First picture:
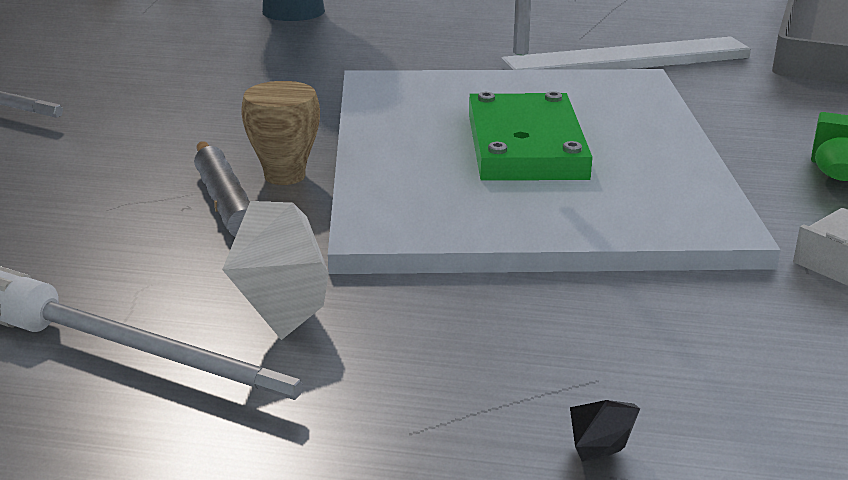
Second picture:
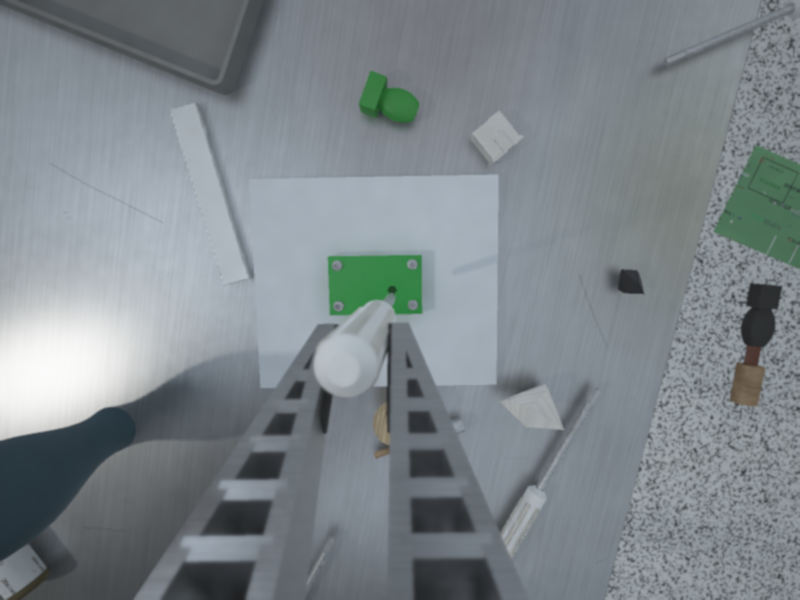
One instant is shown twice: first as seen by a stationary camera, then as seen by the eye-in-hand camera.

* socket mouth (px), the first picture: (521, 135)
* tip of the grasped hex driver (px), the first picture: (520, 53)
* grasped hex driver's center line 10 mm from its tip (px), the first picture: (522, 21)
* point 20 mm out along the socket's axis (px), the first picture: (524, 76)
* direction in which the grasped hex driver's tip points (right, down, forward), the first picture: [-0.01, 0.90, 0.45]
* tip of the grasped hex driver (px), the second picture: (391, 297)
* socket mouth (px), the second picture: (392, 290)
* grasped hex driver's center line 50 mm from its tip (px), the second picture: (383, 309)
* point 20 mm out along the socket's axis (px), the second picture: (391, 293)
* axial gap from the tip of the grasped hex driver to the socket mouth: 27 mm
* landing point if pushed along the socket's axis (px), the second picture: (392, 292)
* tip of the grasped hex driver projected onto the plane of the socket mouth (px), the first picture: (516, 135)
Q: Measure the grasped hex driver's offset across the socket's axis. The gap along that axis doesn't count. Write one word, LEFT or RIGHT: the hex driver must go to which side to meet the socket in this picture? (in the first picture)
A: RIGHT
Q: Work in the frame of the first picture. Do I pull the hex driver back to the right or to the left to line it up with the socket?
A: right
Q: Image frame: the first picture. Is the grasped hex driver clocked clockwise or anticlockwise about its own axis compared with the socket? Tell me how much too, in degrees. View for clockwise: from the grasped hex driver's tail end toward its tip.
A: Unclear from this view: somewhere between 5° anticlockwise and 34° anticlockwise. I'd look again from closer, or from another side.
